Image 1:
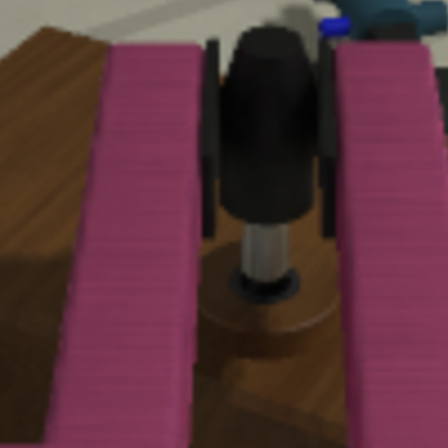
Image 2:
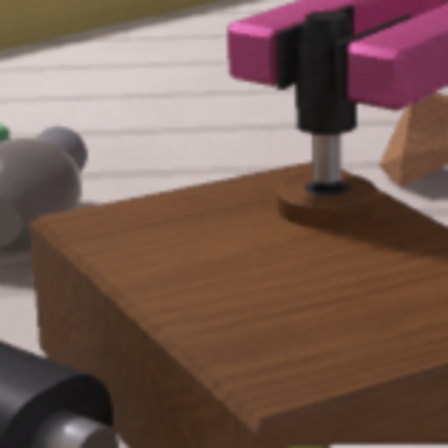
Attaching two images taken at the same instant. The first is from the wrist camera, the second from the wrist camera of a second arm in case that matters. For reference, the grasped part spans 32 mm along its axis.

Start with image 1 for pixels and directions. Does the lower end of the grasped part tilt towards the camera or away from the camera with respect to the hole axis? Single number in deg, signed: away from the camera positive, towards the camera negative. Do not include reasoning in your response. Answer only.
0
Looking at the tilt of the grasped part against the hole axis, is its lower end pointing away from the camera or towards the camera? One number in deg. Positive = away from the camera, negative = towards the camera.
0
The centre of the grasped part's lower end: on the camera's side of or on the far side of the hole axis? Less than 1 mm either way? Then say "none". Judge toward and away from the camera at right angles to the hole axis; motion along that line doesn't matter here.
none
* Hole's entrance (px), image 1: (264, 281)
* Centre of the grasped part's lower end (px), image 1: (265, 273)
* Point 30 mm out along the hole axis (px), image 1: (270, 67)
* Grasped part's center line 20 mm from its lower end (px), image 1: (268, 132)
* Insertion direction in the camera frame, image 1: [-0.02, 0.89, 0.46]
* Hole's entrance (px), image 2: (327, 188)
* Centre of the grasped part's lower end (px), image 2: (327, 181)
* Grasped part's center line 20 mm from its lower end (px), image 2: (326, 79)
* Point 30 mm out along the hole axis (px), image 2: (325, 33)
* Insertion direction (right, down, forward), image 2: [0.01, 0.95, 0.31]
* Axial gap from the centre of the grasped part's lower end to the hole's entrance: 1 mm
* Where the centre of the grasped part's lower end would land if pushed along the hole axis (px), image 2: (327, 188)
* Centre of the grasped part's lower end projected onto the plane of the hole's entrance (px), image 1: (264, 281)
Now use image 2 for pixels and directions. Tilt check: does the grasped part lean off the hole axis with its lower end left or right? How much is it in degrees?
0°
